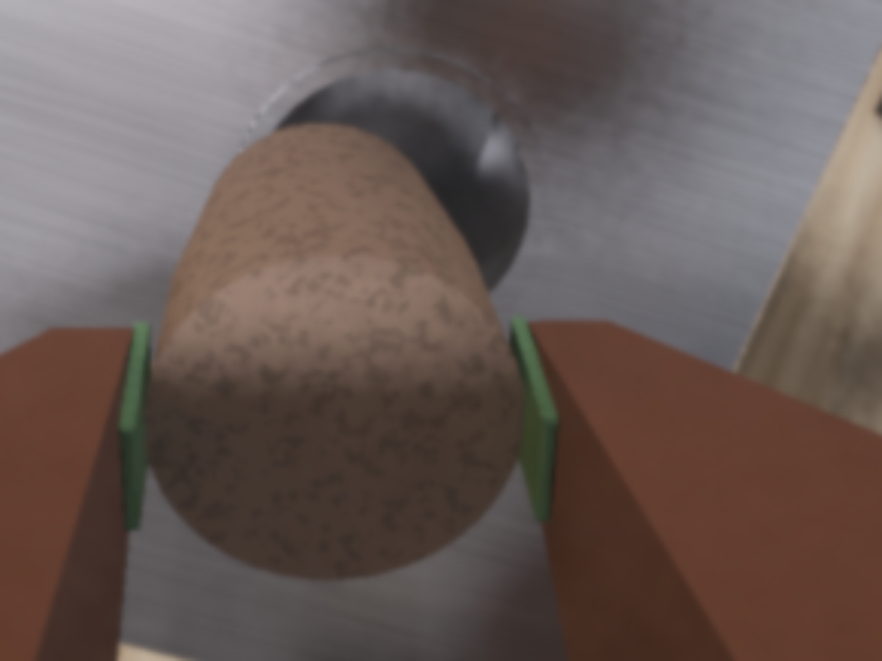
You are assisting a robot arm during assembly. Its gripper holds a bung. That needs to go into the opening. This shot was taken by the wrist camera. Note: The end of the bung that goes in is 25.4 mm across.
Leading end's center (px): (319, 231)
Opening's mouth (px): (389, 206)
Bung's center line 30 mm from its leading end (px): (334, 415)
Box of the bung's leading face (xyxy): [203, 124, 434, 332]
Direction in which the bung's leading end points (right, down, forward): [-0.05, -0.41, 0.91]
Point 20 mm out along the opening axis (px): (400, 291)
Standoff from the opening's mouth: 4.0 mm
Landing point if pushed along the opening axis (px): (319, 216)
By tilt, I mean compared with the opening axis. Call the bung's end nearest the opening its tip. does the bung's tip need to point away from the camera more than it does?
yes
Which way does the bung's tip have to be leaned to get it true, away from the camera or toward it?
Away
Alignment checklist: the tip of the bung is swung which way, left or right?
left
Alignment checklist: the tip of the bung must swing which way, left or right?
right
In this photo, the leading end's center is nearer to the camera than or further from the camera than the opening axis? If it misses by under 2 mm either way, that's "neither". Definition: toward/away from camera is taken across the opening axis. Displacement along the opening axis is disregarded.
neither
